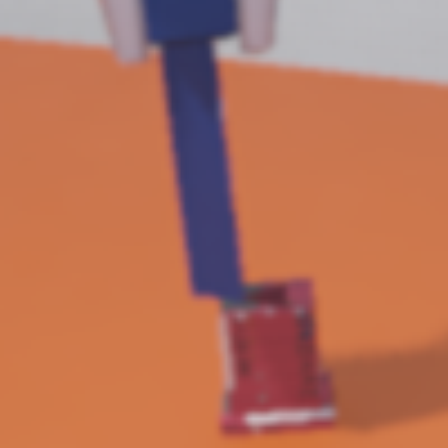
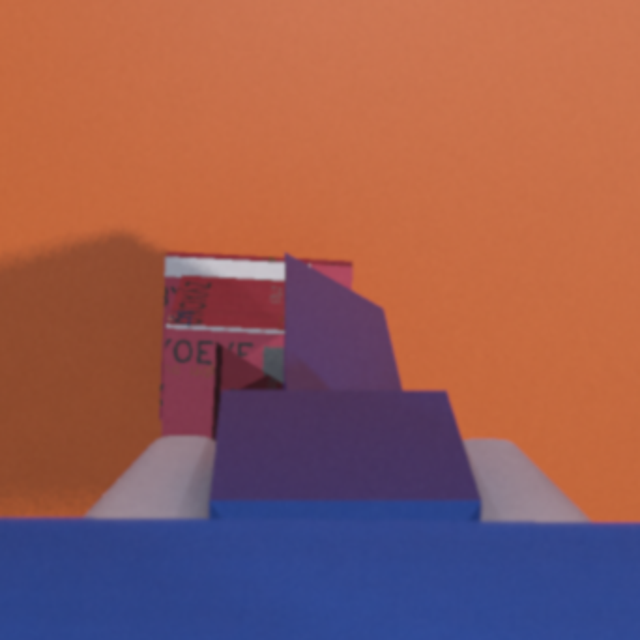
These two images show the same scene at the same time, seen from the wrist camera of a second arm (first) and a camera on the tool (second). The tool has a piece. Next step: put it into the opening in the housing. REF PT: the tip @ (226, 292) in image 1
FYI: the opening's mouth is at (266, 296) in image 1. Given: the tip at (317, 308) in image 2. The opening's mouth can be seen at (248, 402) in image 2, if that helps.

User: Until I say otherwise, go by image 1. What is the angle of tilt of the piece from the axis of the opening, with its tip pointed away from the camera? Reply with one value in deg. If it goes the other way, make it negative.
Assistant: 0
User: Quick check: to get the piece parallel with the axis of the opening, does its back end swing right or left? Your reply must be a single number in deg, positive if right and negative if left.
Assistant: 1
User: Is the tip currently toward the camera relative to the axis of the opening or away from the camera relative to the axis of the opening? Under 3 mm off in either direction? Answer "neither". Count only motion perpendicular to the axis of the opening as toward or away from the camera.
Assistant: Toward
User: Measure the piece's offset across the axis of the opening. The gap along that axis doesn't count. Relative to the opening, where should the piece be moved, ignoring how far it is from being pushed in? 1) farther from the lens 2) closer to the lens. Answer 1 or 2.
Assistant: 1
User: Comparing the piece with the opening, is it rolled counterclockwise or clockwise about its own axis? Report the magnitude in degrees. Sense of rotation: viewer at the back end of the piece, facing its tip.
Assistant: 3° counterclockwise
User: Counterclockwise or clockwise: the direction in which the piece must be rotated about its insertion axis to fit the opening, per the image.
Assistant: clockwise
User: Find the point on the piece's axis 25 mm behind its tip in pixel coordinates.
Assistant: (210, 163)
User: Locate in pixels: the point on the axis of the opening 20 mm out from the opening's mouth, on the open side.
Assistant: (257, 198)
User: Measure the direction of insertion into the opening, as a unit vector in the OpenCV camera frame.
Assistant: [0.07, 0.93, 0.36]
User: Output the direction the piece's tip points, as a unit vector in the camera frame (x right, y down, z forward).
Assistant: [0.09, 0.93, 0.35]
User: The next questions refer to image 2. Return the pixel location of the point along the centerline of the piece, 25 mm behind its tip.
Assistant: (323, 386)
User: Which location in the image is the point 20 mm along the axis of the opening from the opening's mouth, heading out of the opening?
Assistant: (241, 471)
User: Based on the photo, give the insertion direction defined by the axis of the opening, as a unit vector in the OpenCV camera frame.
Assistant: [-0.02, -0.17, 0.98]
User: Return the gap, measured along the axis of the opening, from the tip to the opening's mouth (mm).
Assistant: 6.6
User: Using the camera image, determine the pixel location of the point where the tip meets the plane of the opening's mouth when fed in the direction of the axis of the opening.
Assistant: (317, 291)
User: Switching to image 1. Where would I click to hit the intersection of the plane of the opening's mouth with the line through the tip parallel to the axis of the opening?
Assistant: (230, 325)
